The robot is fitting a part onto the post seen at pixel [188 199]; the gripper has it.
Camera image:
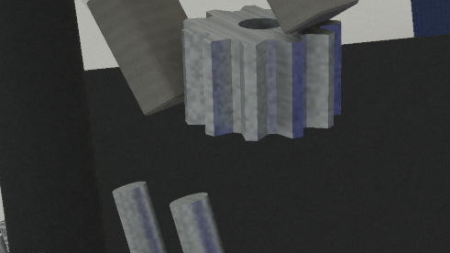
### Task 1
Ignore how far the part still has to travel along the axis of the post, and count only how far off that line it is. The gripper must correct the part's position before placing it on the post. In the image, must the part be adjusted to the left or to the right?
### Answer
To the left
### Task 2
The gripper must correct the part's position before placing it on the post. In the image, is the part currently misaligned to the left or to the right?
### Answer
To the right
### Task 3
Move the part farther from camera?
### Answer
Yes
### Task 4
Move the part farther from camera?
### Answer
Yes
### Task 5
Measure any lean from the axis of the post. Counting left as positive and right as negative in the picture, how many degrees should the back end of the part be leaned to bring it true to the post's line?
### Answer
13°
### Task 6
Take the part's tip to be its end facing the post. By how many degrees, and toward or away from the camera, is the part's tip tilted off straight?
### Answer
12 degrees, away from the camera.
